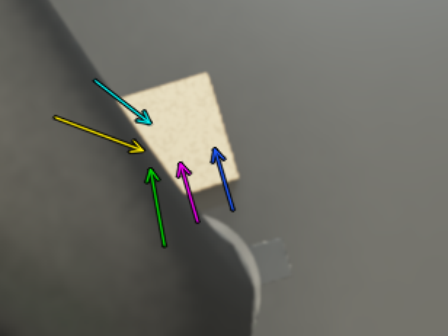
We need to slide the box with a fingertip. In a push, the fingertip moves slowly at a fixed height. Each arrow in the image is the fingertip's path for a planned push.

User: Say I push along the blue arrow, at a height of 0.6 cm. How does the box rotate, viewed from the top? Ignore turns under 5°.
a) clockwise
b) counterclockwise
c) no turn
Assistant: b
